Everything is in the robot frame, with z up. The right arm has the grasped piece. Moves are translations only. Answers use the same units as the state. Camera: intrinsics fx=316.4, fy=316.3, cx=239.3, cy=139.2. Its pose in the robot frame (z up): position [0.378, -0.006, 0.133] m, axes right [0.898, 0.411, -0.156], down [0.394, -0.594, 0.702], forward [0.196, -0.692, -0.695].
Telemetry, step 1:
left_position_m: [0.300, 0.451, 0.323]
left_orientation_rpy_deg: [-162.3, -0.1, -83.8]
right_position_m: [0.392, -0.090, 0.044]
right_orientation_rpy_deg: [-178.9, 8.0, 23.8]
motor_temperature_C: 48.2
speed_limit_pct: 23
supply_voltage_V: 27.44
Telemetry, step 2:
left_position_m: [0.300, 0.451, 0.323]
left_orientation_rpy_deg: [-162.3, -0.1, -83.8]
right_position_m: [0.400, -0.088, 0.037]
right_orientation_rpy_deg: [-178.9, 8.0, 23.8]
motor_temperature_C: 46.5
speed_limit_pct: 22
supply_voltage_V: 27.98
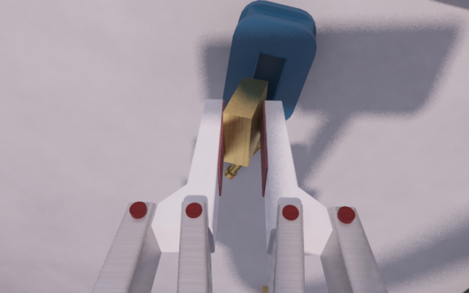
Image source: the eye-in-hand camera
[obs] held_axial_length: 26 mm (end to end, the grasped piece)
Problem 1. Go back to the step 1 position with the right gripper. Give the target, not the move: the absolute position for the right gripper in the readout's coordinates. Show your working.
Now at [0.400, -0.088, 0.037]
Move by [-0.008, -0.002, 0.007]
x: 0.400 - 0.008 = 0.392
y: -0.088 - 0.002 = -0.090
z: 0.037 + 0.007 = 0.044
Final answer: [0.392, -0.090, 0.044]
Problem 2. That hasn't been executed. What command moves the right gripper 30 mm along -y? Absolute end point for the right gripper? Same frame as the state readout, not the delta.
[0.400, -0.118, 0.037]
